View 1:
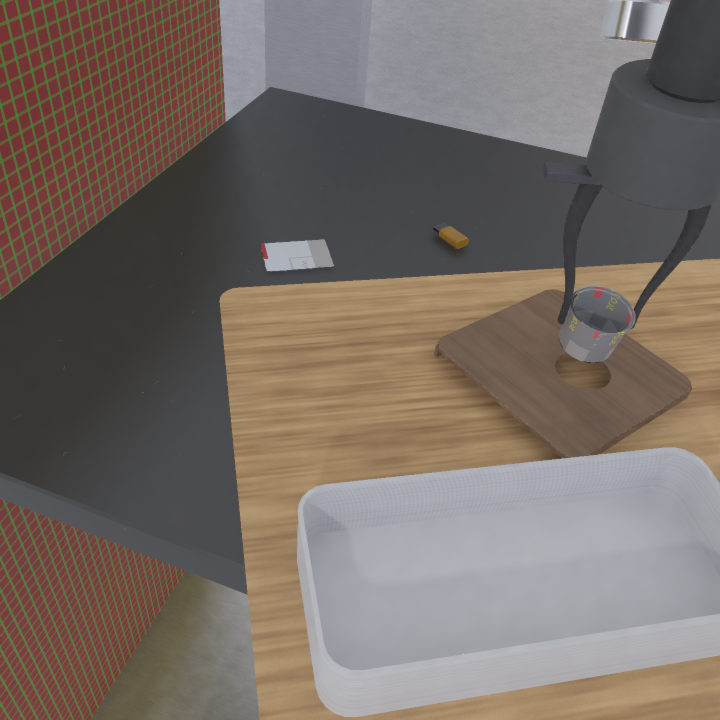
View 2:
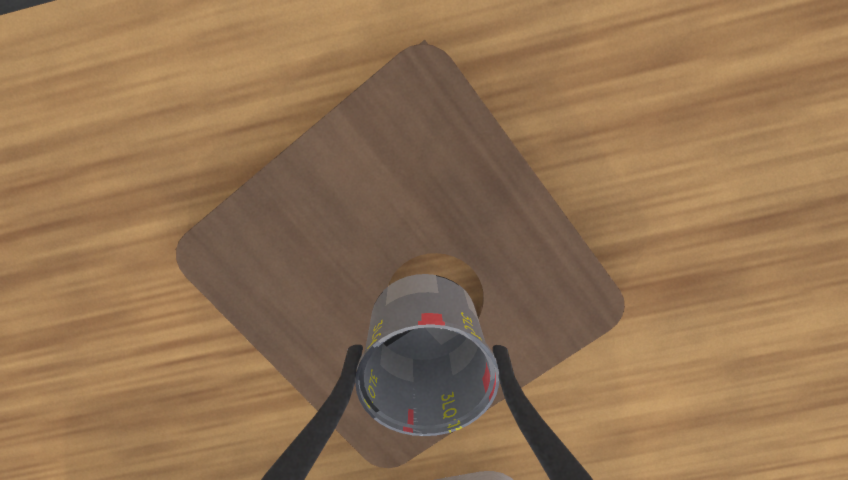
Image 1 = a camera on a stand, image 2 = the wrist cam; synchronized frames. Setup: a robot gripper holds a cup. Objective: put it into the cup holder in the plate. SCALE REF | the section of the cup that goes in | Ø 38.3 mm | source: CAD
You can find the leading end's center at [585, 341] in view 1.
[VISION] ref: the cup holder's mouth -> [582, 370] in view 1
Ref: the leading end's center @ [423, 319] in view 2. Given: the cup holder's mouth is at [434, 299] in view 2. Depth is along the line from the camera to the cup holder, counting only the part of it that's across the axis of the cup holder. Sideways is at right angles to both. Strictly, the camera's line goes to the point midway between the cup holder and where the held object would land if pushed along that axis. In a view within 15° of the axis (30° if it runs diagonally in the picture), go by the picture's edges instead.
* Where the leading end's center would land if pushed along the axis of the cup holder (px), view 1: [576, 367]
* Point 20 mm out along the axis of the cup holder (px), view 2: [435, 321]

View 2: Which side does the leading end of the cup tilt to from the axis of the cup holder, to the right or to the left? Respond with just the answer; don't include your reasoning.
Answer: Left

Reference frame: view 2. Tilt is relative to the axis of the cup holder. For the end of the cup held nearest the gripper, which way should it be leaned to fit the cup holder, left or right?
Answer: left
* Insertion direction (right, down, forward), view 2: [0.01, -0.30, 0.95]
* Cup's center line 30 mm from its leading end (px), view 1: [600, 313]
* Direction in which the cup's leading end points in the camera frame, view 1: [-0.11, 0.62, 0.77]

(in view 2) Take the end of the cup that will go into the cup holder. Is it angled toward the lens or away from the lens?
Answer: Toward the lens

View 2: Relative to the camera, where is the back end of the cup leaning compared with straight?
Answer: Away from the camera
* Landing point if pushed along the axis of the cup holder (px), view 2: [424, 292]
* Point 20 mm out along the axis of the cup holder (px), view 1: [590, 349]
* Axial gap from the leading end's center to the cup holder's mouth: 0.0245 m

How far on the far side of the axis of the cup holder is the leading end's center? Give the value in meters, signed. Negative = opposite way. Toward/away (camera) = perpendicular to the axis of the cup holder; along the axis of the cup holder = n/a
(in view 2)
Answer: -0.0031

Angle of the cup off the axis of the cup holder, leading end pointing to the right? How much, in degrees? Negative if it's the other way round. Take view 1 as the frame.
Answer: -6

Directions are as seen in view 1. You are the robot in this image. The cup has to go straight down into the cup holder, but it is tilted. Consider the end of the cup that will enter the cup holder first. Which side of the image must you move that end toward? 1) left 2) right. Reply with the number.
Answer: 2
